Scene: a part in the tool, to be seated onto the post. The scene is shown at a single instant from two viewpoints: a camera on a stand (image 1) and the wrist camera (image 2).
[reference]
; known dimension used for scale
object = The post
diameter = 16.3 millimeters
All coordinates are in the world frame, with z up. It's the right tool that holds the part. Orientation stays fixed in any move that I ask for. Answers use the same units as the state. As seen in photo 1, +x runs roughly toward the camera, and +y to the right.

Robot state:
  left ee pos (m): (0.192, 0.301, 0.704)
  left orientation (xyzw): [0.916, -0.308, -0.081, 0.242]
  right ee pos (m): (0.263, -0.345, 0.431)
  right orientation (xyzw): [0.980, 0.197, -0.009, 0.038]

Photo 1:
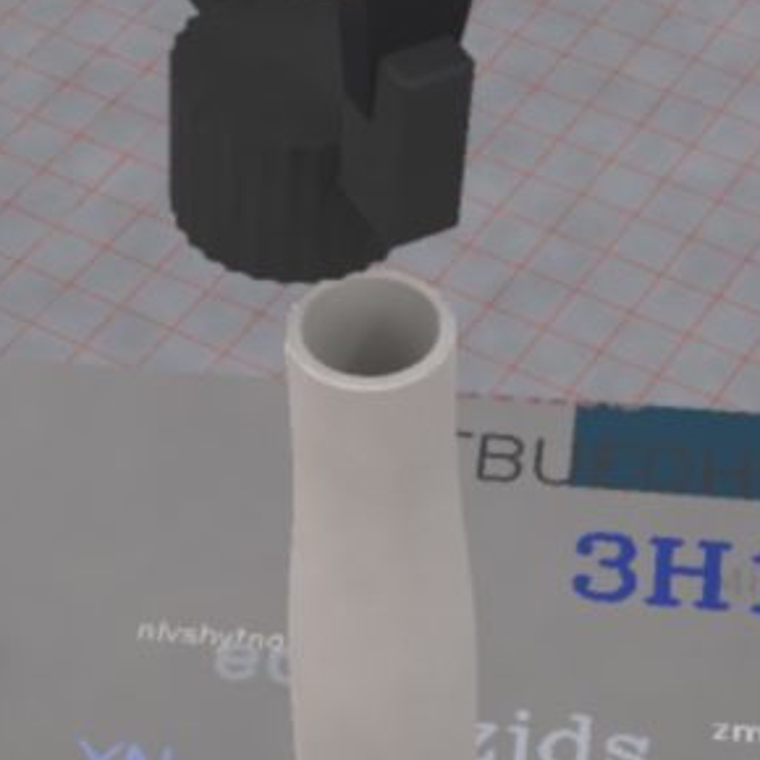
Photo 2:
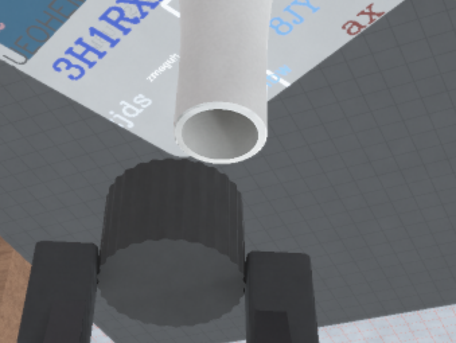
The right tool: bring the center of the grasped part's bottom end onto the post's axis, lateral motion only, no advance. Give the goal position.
(0.268, -0.339, 0.431)
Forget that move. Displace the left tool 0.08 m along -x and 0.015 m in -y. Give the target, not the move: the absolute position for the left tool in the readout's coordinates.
(0.112, 0.286, 0.704)
